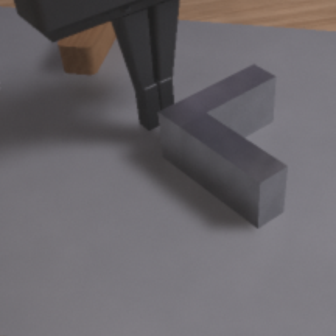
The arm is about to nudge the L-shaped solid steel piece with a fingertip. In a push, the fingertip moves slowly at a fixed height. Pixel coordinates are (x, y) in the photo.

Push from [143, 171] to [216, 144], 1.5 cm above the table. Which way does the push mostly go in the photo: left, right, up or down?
right

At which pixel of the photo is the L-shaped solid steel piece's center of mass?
[224, 140]

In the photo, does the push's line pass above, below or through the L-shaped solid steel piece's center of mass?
Through it

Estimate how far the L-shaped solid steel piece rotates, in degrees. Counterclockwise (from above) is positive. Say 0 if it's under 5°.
0
